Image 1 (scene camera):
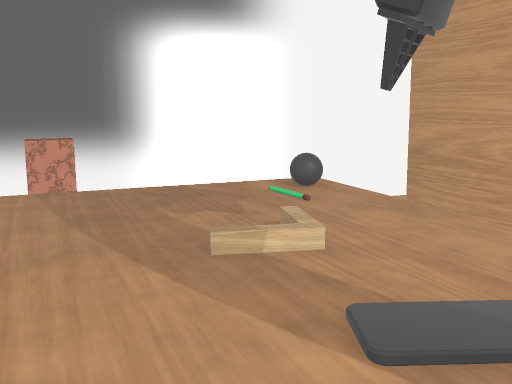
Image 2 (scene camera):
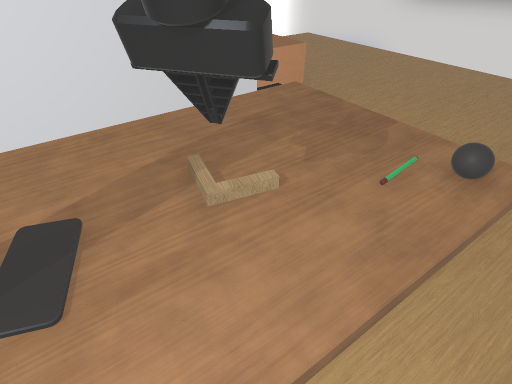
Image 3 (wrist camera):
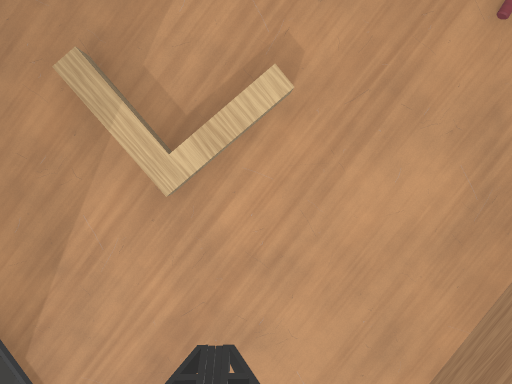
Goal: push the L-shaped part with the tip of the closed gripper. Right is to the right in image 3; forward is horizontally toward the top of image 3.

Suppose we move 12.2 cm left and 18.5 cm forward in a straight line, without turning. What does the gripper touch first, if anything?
Nothing
